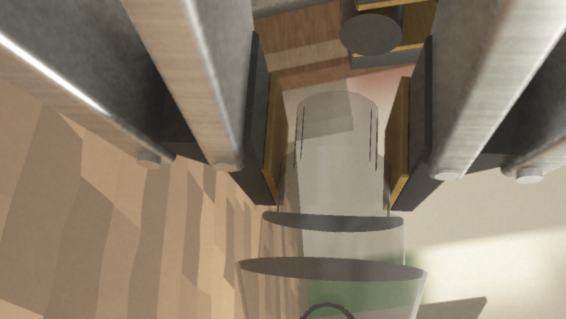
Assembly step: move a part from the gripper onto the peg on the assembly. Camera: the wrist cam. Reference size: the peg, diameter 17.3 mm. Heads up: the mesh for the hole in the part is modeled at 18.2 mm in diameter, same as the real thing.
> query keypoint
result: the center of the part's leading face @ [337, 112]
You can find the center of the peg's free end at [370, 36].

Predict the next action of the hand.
Tilt the part's rear end 3° left, pivoting on its leading end. Move the part 7.0 mm right and 0.6 mm away from the camera. Then push it straight on.
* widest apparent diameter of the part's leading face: 82 px
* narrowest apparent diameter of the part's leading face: 40 px
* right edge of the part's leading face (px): [378, 113]
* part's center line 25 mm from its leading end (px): [333, 203]
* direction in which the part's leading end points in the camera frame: [0.06, -0.98, 0.18]
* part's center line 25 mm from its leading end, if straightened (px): [328, 202]
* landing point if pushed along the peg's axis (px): [345, 33]
